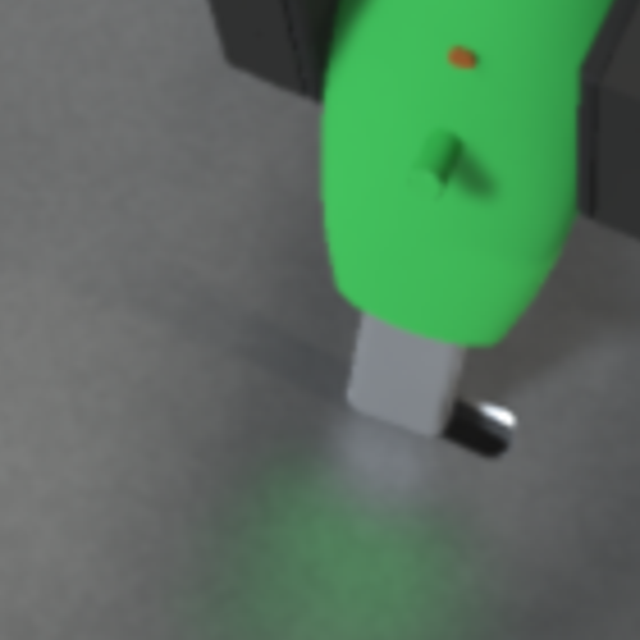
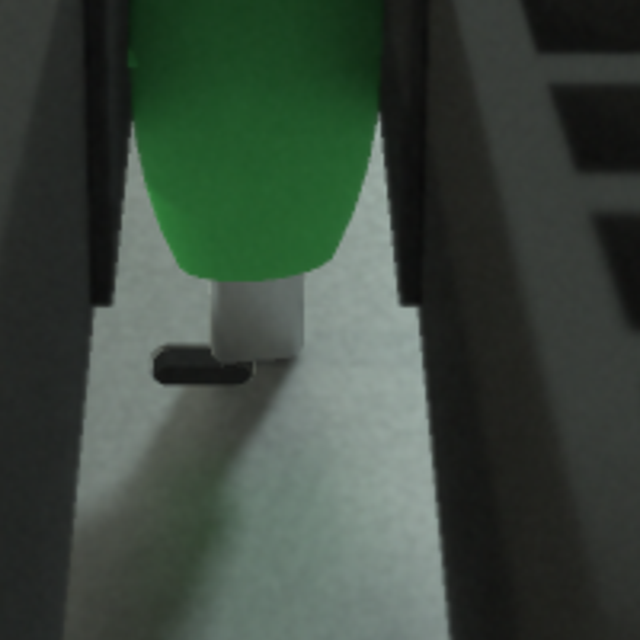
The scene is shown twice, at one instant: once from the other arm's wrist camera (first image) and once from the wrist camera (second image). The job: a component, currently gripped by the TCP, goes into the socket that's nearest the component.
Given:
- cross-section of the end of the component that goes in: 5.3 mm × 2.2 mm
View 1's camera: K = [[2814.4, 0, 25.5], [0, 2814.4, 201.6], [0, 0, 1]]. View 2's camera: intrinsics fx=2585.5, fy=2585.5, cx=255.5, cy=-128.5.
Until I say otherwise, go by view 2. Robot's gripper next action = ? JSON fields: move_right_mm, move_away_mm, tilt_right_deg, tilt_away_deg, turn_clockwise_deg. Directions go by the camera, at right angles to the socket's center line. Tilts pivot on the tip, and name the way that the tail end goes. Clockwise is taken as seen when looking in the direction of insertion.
{"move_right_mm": -3.1, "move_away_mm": -1.0, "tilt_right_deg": -1, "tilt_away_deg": 4, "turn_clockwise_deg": 6}
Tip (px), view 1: [397, 408]
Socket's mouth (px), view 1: [460, 420]
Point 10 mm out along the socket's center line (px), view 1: [488, 309]
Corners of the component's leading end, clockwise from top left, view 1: [356, 375], [453, 410], [439, 441], [342, 406]
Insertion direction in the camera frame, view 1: [-0.01, 0.61, 0.80]
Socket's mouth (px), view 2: [202, 364]
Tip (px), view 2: [256, 345]
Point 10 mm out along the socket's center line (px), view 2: [196, 247]
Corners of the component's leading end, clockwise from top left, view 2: [208, 333], [300, 325], [305, 357], [212, 365]
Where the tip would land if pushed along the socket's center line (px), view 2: [256, 347]
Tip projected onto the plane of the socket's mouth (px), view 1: [397, 410]

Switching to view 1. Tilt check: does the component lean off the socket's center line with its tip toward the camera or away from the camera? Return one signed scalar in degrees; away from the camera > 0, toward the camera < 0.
-4

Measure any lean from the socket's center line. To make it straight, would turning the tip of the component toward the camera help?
No
